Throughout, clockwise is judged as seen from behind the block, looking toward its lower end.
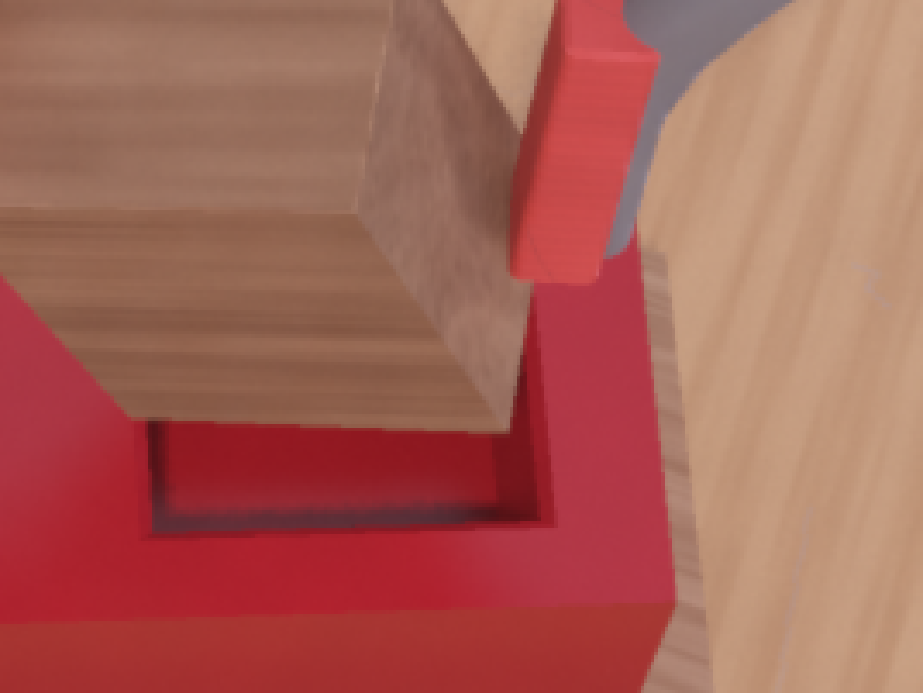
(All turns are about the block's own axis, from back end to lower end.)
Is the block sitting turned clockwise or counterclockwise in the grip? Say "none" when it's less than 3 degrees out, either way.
clockwise
